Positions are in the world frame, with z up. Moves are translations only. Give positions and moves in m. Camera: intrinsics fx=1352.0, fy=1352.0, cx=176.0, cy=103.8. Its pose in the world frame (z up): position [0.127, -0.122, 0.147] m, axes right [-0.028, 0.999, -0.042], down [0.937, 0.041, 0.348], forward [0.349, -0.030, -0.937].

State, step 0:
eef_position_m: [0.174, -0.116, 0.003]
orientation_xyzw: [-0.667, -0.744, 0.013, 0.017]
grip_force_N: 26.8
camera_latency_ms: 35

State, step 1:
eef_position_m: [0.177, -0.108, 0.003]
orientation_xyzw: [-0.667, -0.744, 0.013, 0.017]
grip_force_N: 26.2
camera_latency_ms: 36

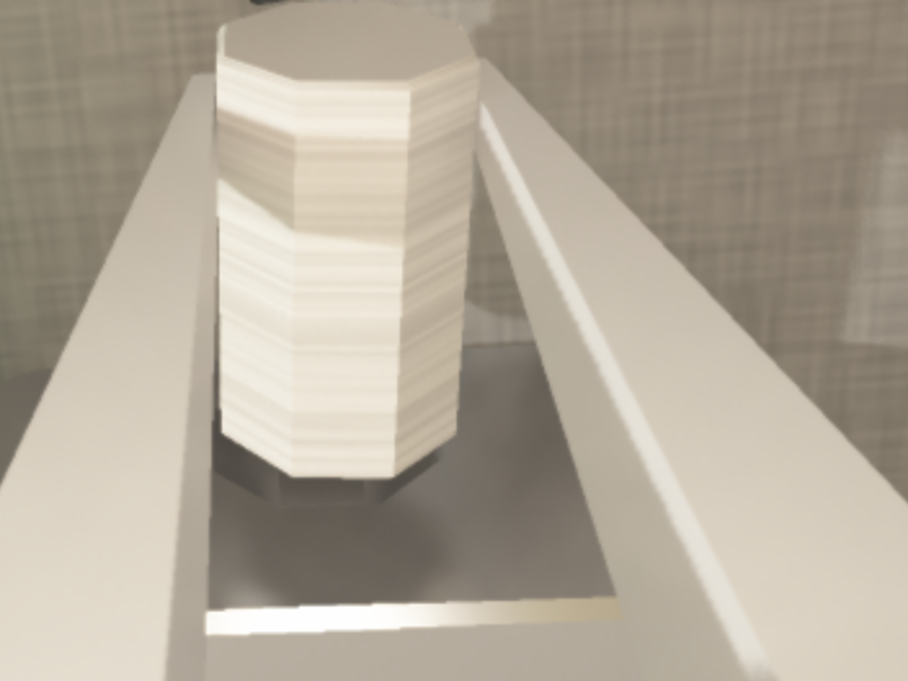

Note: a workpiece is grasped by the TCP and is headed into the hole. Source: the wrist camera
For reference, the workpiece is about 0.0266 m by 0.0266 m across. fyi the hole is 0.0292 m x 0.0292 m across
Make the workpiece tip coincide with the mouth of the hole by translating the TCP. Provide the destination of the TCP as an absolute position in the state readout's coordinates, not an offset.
[0.187, -0.108, -0.007]
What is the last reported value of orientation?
[-0.667, -0.744, 0.013, 0.017]
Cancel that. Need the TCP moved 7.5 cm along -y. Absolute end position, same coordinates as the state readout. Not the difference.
[0.177, -0.183, 0.003]
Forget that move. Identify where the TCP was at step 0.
[0.174, -0.116, 0.003]
